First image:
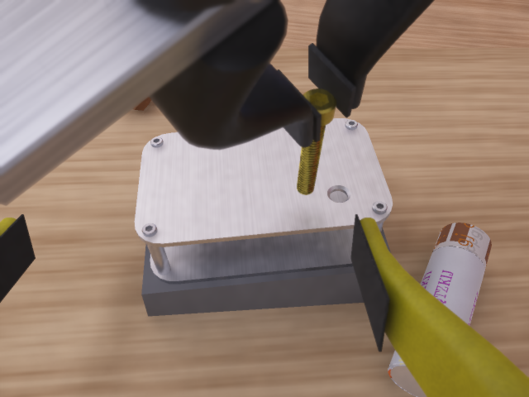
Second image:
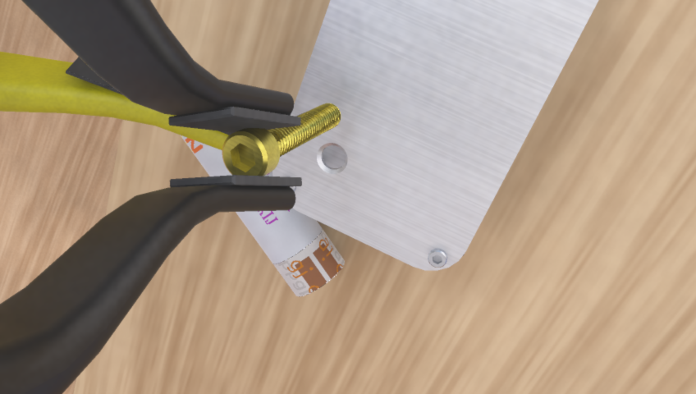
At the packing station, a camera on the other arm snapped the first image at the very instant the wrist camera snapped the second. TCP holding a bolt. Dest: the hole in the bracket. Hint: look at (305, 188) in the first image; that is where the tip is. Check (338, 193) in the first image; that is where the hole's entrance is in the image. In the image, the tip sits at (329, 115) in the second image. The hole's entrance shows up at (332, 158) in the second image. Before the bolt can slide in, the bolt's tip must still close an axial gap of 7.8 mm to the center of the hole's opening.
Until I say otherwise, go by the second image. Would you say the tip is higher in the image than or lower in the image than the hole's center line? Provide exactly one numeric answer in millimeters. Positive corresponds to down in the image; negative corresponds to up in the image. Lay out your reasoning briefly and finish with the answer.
Tip at (329, 115), hole at (332, 158)
Gap along the axis ≈ 7.8 mm
Pushed straight in, it lands at (339, 108)
Its miss has a component of 50.2 px up in the image
Scale that way ≈ 3.96 px/mm
Offset = 50.2 / 3.96 = 12.7 mm
Answer: -12.7

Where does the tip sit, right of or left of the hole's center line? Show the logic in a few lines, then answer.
Tip at (329, 115), hole at (332, 158)
Gap along the axis ≈ 7.8 mm
Pushed straight in, it lands at (339, 108)
Its miss has a component of 7.4 px right
Scale that way ≈ 3.89 px/mm
Offset = 7.4 / 3.89 = 1.9 mm
Answer: right
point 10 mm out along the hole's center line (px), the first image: (341, 173)
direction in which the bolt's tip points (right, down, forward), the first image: [-0.02, 0.57, 0.82]
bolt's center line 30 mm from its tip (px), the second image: (267, 145)
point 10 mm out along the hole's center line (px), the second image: (320, 169)
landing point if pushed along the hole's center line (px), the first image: (304, 203)

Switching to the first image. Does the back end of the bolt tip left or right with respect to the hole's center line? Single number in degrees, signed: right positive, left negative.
+4

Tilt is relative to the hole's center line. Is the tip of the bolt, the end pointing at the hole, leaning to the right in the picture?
No
